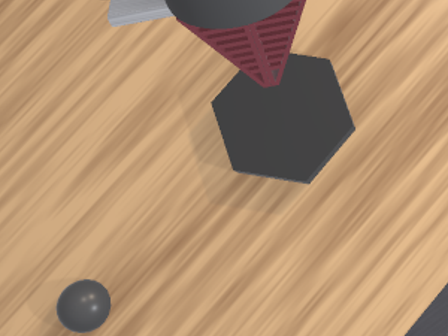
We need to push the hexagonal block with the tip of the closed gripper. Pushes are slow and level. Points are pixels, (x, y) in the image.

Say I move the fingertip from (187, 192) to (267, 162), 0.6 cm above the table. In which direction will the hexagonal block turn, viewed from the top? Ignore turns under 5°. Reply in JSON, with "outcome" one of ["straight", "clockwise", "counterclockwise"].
{"outcome": "counterclockwise"}
